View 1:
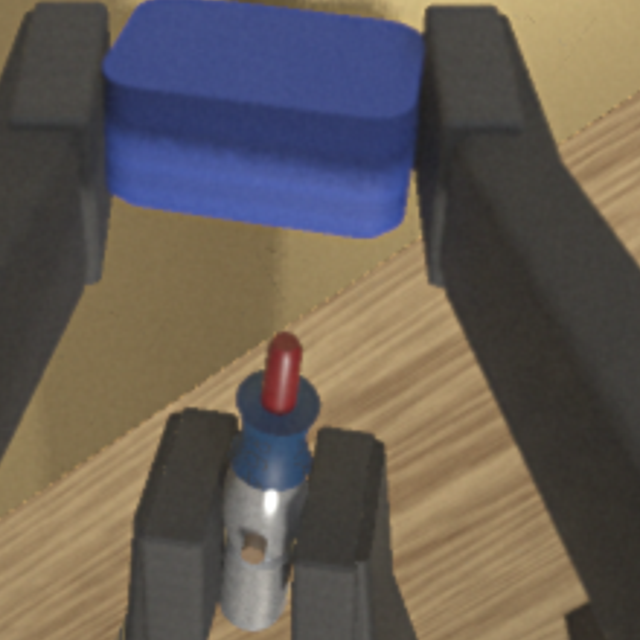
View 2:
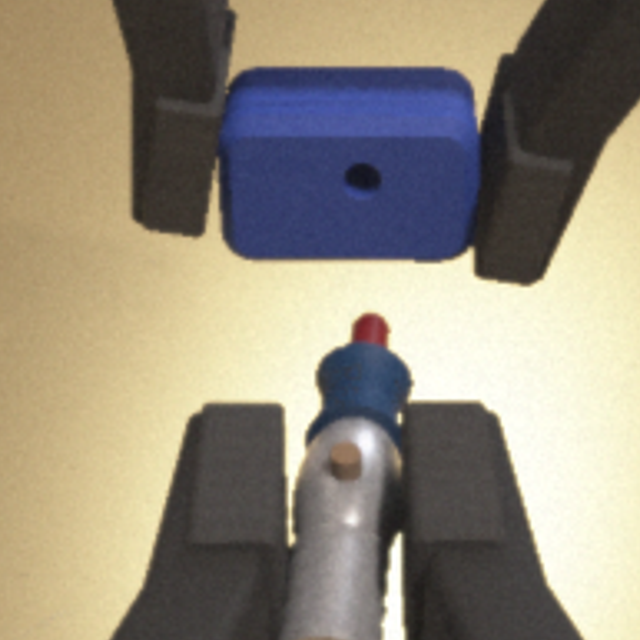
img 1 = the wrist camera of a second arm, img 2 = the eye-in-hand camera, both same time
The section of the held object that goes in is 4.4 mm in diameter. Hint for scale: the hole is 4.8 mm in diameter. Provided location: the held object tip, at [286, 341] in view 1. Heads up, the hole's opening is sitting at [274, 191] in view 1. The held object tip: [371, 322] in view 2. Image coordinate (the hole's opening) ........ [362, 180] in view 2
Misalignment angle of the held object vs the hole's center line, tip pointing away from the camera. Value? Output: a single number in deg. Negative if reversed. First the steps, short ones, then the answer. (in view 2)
If it were straight, the held object would be seen about 34° from end-on
It's seen about 38° from end-on
Its back end leans 38 - 34 = 4° away from the camera, so its tip points towards the camera
Answer: -4

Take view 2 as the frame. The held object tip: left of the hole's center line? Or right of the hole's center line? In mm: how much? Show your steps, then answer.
Tip at [371, 322], hole at [362, 180]
Gap along the axis ≈ 24.5 mm
Pushed straight in, it lands at [374, 212]
Its miss has a component of 13.0 px right
Scale that way ≈ 8.0 px/mm
Offset = 13.0 / 8.0 = 1.6 mm
Answer: 1.6 mm right

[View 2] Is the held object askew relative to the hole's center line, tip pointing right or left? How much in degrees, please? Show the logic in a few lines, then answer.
Tip at [371, 322]
30 mm back along its center line: [346, 514]
If it were straight, that would be at [368, 499]
The difference has a component of 21.3 px left
At about 10.4 px/mm, that's 21.3 / 10.4 = 2.0 mm
Its back end leans asin(2.0 / 30) = 4° that way, so its tip points right
Answer: 4 degrees right

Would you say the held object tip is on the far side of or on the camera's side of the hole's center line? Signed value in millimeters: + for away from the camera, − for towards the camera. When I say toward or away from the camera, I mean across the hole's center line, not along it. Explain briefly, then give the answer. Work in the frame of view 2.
View 2: tip at [371, 322], hole at [362, 180]
View 1: tip at [286, 341], hole at [274, 191]
Let g be the gap along the axis, d the offset away from view 2's camera, and s the offset to the right in view 2
s ≈ 1.6 mm
In view 2 it looks 15.8 mm out along the axis: 0.48 g + 0.88 d - 0.01 s = 15.8
In view 1 it looks 17.6 mm out along the axis: 0.82 g - 0.57 d + 0.07 s = 17.6
Solving: g = 24.5 mm, d = 4.6 mm
Answer: 4.6
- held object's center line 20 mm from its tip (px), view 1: [270, 455]
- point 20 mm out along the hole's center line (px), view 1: [268, 334]
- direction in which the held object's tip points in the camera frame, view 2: [0.10, -0.58, 0.81]
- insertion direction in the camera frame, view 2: [0.03, -0.53, 0.85]
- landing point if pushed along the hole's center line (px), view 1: [295, 170]
